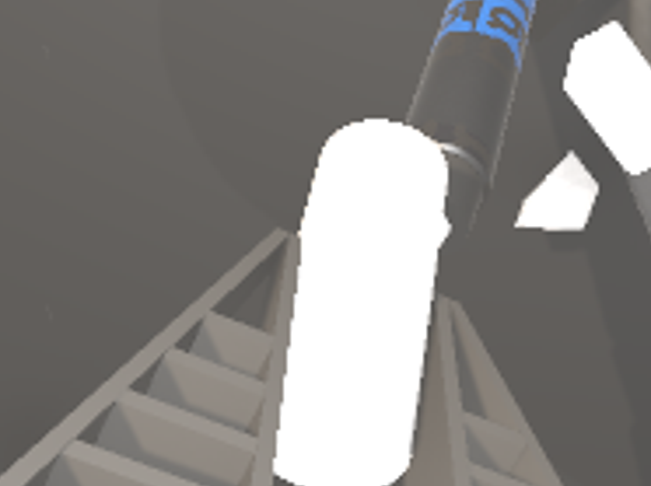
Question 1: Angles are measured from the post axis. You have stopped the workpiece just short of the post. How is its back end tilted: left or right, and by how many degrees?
Right, 6°
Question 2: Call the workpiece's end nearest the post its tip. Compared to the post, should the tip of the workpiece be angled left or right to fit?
Right.
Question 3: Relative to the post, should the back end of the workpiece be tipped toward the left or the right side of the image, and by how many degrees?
Toward the left side, 6 degrees
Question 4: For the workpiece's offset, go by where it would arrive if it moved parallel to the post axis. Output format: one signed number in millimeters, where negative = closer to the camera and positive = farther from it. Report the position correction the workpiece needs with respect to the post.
13.9
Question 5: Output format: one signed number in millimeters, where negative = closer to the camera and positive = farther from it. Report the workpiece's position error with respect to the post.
-13.9
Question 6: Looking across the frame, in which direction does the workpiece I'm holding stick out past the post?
To the left.
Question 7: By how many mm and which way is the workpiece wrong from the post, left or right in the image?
7.6 mm left
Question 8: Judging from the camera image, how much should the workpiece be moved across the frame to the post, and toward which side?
7.6 mm toward the right
